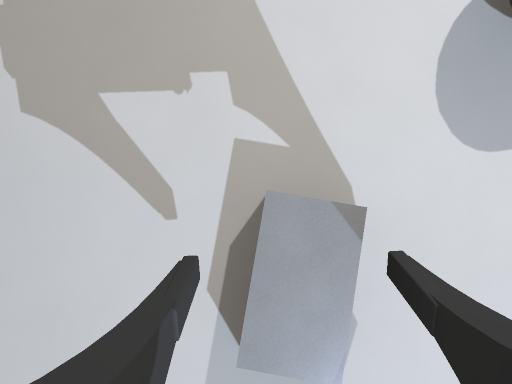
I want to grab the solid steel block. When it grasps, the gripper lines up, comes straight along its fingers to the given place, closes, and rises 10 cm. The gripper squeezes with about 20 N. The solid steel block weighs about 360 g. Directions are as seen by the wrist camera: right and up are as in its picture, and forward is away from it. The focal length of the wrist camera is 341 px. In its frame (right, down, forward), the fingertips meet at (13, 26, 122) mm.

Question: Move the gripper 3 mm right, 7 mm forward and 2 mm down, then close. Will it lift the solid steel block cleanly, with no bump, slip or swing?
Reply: Yes

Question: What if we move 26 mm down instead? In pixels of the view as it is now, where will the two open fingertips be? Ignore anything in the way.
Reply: (199, 339) and (386, 335)

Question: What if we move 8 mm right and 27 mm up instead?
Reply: (221, 192) and (409, 187)
